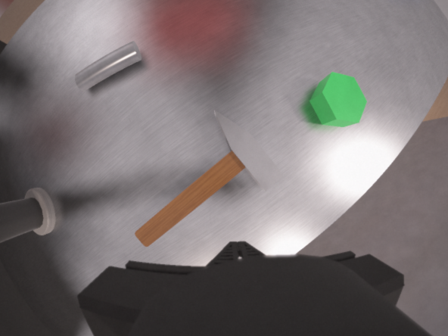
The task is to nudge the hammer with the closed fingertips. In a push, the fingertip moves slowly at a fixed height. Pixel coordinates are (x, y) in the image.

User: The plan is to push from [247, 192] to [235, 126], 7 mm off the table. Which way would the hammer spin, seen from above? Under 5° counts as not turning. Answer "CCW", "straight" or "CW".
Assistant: CW
